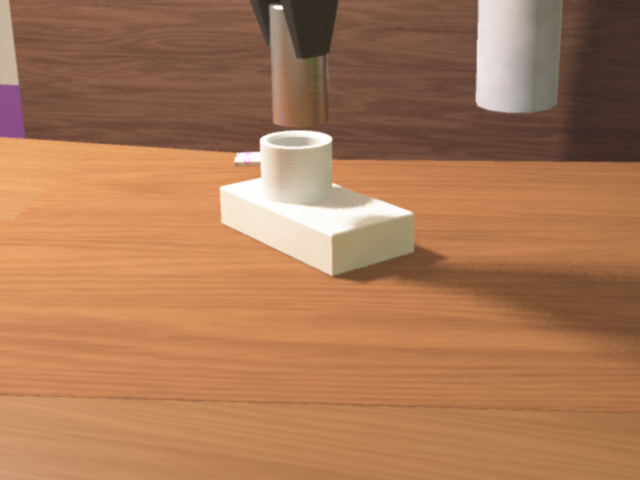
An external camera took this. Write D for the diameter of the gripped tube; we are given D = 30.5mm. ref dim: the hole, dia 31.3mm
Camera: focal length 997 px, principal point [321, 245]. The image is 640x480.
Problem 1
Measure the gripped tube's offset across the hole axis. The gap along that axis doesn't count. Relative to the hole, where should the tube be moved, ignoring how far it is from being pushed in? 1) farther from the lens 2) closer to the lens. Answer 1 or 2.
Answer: 1

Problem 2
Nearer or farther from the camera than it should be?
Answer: nearer

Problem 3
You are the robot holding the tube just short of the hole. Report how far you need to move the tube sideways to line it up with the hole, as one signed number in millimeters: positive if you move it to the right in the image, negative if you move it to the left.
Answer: -3.0 mm
